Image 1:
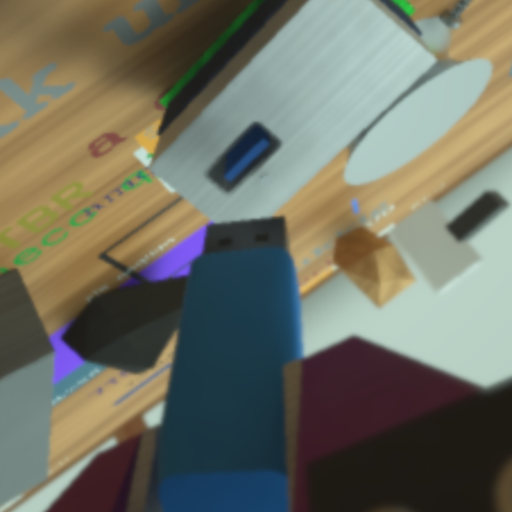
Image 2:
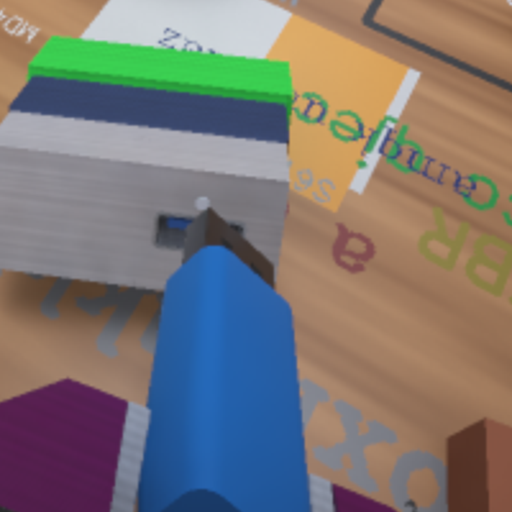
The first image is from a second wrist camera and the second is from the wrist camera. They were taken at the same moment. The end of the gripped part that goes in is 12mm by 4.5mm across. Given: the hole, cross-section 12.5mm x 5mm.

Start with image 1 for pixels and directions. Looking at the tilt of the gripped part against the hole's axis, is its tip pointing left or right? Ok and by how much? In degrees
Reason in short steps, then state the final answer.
Tip at [247, 232]
30 mm back along its center line: [238, 377]
If it were straight, that would be at [240, 375]
The difference has a component of 1.9 px left
At about 9.06 px/mm, that's 1.9 / 9.06 = 0.2 mm
Its rear end leans asin(0.2 / 30) = 0° that way
Answer: 0 degrees
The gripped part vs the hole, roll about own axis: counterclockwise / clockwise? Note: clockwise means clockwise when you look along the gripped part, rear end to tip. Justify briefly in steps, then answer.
Across its tip, its midline runs from [208, 236] to [287, 227]
Matched to the hole, that would run from [221, 256] to [274, 206]
So it's rolled about 38° clockwise
Answer: Clockwise
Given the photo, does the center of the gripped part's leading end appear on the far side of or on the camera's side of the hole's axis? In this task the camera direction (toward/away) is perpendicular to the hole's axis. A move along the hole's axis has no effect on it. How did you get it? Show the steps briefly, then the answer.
Image 1: tip at [247, 232], hole at [242, 159]
Image 2: tip at [229, 245], hole at [199, 235]
Let g be the gap along the axis, d the offset away from image 1's camera, and s the offset to the right in image 1
s ≈ 1.6 mm
In image 1 it looks 10.8 mm out along the axis: 0.43 g + 0.9 d - 0.01 s = 10.8
In image 2 it looks 0.8 mm out along the axis: 0.5 g - 0.55 d - 0.67 s = 0.8
Solving: g = 11.1 mm, d = 6.7 mm
Answer: Far side
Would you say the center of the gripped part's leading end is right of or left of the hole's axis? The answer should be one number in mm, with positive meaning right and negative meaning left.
1.6
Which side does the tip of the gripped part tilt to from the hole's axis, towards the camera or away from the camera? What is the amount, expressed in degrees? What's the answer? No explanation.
0 degrees
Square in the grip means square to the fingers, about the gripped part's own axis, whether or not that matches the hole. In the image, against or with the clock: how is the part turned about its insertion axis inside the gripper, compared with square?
with the clock
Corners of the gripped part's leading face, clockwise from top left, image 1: [206, 223], [285, 214], [289, 240], [211, 249]
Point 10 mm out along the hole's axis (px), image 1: [239, 188]
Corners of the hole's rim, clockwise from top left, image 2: [158, 214], [243, 225], [239, 255], [155, 244]
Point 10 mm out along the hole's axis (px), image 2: [194, 272]
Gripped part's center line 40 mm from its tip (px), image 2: [222, 490]
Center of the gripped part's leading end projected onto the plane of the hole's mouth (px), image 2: [231, 205]
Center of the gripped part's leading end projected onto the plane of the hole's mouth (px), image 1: [249, 196]
